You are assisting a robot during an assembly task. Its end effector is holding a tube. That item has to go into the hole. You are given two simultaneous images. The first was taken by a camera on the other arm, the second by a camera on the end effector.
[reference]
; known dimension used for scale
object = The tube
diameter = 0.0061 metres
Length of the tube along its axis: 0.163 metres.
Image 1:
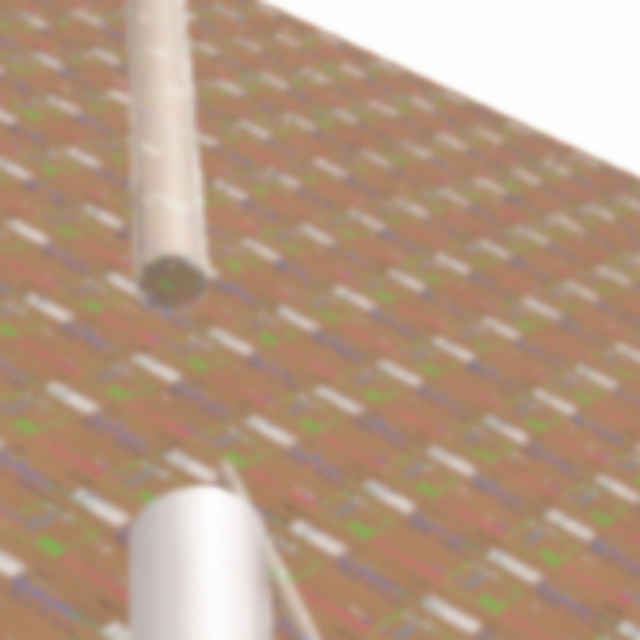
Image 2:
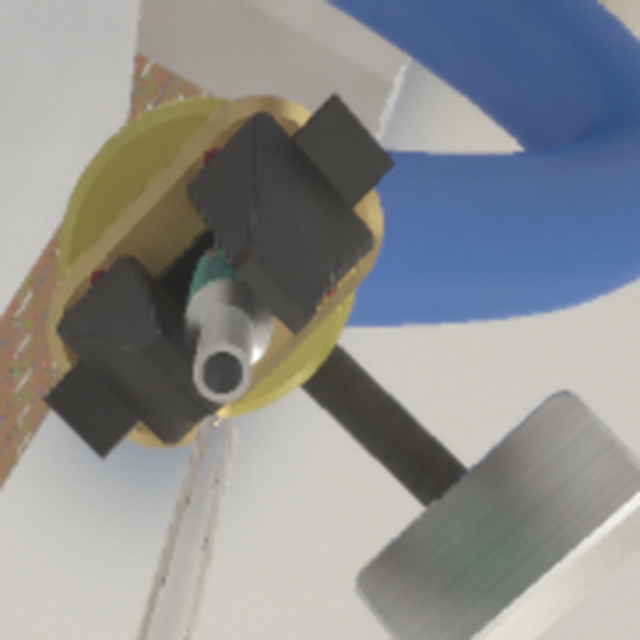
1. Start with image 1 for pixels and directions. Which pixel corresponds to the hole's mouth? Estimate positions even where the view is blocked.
(198, 539)

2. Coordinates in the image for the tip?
(171, 284)

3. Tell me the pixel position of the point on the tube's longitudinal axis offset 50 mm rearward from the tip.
(157, 24)

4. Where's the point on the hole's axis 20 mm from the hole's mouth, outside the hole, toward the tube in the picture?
(193, 370)

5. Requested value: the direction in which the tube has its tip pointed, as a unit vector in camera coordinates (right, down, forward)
[0.12, 0.68, -0.72]

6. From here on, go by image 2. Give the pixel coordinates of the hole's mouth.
(222, 373)

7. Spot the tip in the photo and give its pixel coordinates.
(217, 435)

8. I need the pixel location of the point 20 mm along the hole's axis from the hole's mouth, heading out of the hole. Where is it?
(218, 403)

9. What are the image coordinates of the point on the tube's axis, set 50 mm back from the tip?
(189, 545)

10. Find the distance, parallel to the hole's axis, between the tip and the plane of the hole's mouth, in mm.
29.7 mm

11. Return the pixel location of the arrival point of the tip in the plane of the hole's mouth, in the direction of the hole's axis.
(222, 386)

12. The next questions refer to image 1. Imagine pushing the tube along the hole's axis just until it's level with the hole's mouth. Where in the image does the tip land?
(175, 523)

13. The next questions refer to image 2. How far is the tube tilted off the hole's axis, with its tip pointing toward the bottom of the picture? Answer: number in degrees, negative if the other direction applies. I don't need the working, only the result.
0

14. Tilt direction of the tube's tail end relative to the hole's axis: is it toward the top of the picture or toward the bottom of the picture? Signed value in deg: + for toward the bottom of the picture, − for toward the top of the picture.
0

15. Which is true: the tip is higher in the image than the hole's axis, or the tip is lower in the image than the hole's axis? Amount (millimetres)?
lower, 2.2 mm

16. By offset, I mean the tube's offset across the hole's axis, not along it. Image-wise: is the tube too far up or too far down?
Too far down

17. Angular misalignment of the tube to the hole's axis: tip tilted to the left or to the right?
right

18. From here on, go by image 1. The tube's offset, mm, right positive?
-1.6 mm

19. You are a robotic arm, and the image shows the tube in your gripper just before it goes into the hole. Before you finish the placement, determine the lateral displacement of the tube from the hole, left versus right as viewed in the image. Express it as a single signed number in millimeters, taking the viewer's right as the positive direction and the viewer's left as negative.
-1.6 mm
